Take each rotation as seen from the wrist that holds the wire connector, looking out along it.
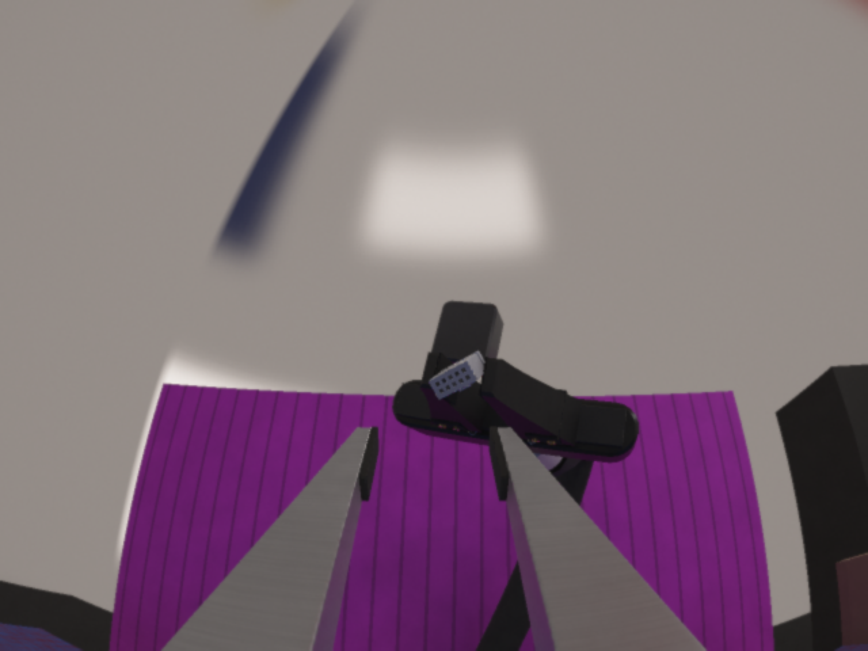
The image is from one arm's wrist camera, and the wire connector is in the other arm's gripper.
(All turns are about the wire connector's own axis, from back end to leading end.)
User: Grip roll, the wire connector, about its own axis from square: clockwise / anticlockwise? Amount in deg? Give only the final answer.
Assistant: Clockwise, 31.5 degrees
